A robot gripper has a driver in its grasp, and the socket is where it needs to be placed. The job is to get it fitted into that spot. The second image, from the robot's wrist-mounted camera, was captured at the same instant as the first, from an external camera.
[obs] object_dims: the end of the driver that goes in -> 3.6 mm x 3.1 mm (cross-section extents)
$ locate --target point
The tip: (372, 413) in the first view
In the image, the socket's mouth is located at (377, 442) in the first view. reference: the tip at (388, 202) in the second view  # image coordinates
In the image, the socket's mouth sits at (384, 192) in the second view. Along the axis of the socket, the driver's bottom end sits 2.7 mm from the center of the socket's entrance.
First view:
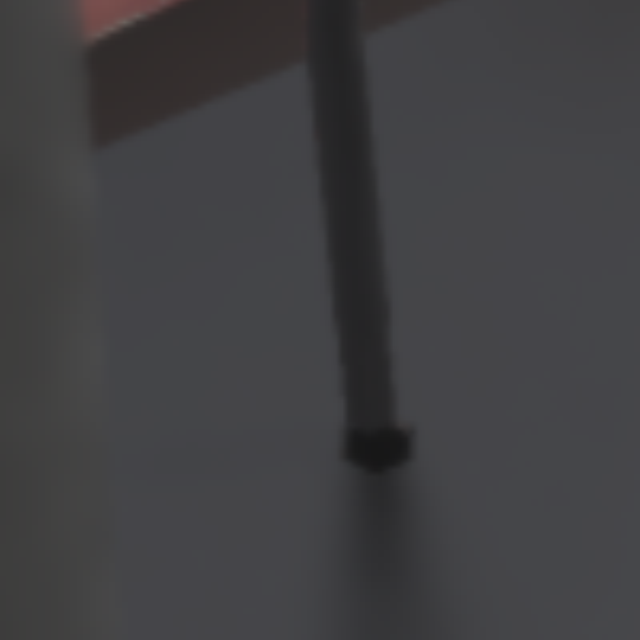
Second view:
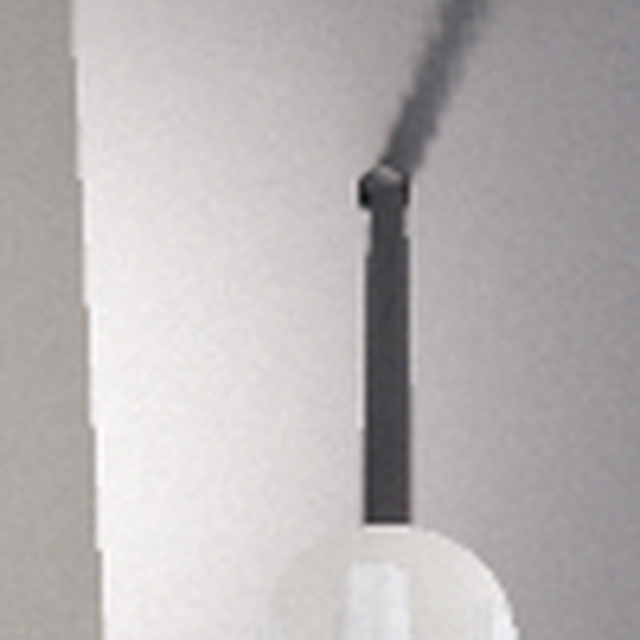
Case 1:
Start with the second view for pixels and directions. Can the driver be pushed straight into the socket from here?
Yes. It's lined up and straight, so push it straight in.
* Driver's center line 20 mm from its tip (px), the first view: (352, 219)
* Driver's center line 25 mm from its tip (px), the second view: (387, 311)
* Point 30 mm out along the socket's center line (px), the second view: (383, 325)
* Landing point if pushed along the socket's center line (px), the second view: (388, 191)
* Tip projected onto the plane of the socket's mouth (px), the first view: (374, 439)
